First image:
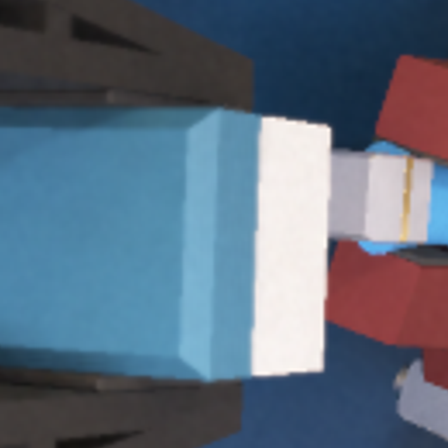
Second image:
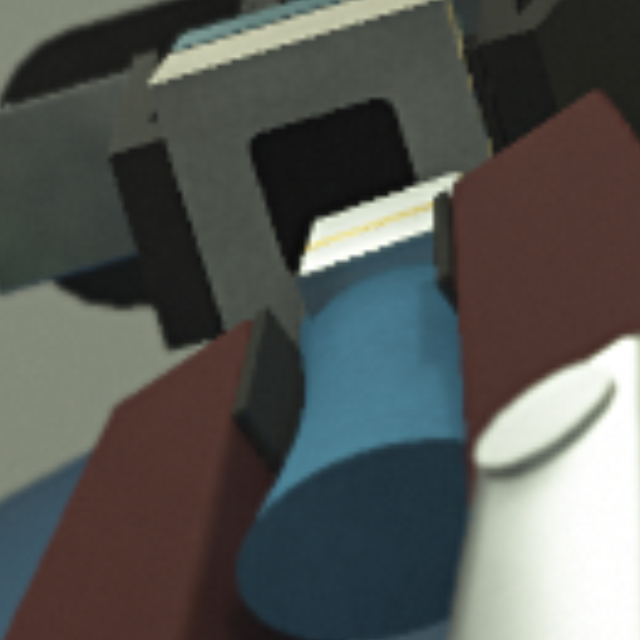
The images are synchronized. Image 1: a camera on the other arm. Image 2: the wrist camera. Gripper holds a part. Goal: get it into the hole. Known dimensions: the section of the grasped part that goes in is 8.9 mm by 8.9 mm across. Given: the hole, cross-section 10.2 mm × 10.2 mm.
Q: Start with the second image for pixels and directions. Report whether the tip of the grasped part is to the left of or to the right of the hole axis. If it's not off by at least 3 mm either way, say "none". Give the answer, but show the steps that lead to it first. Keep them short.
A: Tip at x=413, y=265, hole at x=339, y=187
Gap along the axis ≈ 26.2 mm
Pushed straight in, it lands at x=416, y=166
Its miss has a component of 76.7 px to the right
Scale that way ≈ 14.7 px/mm
Offset = 76.7 / 14.7 = 5.2 mm
Answer: right
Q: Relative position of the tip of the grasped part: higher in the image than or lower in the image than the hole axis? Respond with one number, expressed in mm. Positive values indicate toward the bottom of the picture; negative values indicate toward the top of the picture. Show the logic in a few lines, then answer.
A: Tip at x=413, y=265, hole at x=339, y=187
Gap along the axis ≈ 26.2 mm
Pushed straight in, it lands at x=416, y=166
Its miss has a component of 21.7 px toward the top of the picture
Scale that way ≈ 14.4 px/mm
Offset = 21.7 / 14.4 = 1.5 mm
Answer: -1.5
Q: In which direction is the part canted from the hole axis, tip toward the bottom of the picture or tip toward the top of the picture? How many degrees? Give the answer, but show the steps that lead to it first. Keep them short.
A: Tip at x=413, y=265
30 mm back along its center line: x=400, y=419
If it were straight, that would be at x=407, y=444
The difference has a component of 25.1 px toward the top of the picture
At about 22.3 px/mm, that's 25.1 / 22.3 = 1.1 mm
Its tail end leans asin(1.1 / 30) = 2° that way, so its tip points toward the bottom of the picture
Answer: down, 2°
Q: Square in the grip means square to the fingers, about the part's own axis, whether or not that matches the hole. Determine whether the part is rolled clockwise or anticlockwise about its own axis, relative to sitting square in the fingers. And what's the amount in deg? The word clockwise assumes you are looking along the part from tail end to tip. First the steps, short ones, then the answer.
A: Across its tip, its midline runs from x=349, y=287 to x=476, y=243
Square in the fingers, that would run from x=357, y=302 to x=469, y=228
So it's rolled about 14° clockwise
Answer: clockwise, 14°
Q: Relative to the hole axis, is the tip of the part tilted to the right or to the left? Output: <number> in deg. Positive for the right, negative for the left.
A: 1
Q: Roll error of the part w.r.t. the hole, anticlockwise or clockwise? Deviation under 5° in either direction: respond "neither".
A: neither
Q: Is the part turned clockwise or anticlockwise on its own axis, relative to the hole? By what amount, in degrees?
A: anticlockwise, 3°
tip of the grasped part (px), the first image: x=332, y=194
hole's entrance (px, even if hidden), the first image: x=217, y=244
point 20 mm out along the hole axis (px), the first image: x=306, y=247
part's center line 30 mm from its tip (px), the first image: x=445, y=203
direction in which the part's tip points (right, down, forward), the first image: [-0.49, -0.04, -0.87]
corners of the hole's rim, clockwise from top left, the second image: x=246, y=138, x=389, y=95, x=432, y=236, x=290, y=277
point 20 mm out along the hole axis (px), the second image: x=325, y=262
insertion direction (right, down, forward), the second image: [0.04, -0.13, 0.99]
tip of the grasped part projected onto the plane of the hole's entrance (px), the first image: x=218, y=183
